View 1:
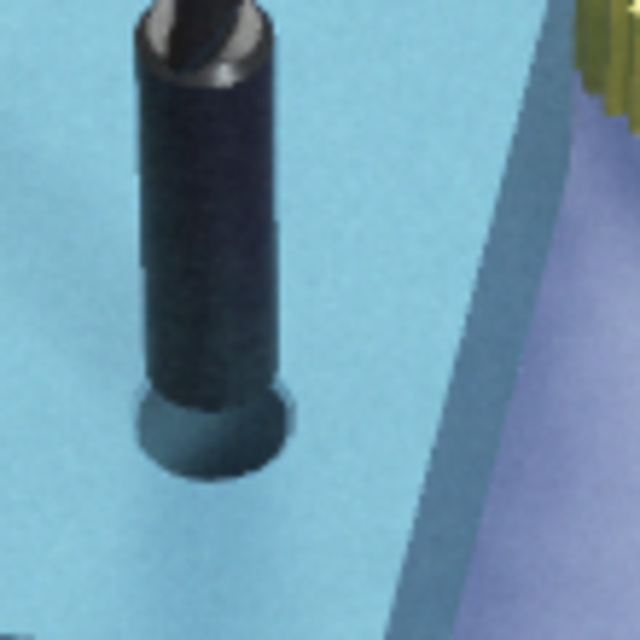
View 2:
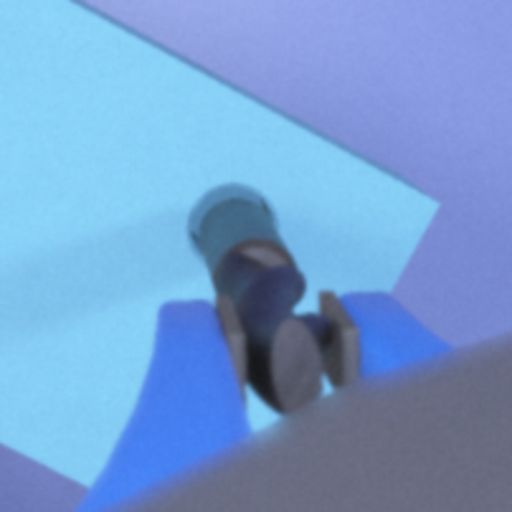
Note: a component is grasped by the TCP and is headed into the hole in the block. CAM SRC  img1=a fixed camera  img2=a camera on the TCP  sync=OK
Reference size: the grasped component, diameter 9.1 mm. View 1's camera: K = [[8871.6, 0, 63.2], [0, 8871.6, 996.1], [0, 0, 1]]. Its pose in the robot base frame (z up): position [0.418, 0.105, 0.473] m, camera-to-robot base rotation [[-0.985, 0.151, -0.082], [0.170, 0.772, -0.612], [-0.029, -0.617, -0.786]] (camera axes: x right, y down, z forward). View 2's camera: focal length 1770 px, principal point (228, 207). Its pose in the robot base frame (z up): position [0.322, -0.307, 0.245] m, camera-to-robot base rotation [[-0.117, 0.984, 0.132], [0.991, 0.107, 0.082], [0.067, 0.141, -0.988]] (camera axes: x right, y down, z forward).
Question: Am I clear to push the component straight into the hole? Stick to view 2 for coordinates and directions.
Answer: Yes. It's lined up and straight, so guide it straight in.

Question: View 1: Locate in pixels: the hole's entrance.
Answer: (211, 417)

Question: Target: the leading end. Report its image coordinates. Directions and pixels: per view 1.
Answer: (212, 370)

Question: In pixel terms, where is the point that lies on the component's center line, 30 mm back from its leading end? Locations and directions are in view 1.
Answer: (204, 55)

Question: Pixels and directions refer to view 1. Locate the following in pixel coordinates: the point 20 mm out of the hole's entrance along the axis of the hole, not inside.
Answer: (207, 213)

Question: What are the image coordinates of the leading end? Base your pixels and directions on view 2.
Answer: (235, 233)

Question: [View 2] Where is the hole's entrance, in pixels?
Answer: (233, 228)

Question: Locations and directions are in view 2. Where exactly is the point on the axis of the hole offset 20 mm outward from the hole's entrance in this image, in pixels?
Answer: (245, 256)

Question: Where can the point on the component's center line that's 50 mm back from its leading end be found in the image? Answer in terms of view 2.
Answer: (272, 316)

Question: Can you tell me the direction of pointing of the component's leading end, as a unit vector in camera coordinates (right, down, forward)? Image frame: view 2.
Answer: [-0.07, -0.14, 0.99]

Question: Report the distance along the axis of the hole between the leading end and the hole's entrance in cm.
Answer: 0.46 cm

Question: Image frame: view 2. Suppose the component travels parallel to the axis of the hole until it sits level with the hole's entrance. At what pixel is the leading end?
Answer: (232, 228)

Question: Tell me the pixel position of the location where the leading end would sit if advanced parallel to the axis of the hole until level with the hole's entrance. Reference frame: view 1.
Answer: (213, 416)
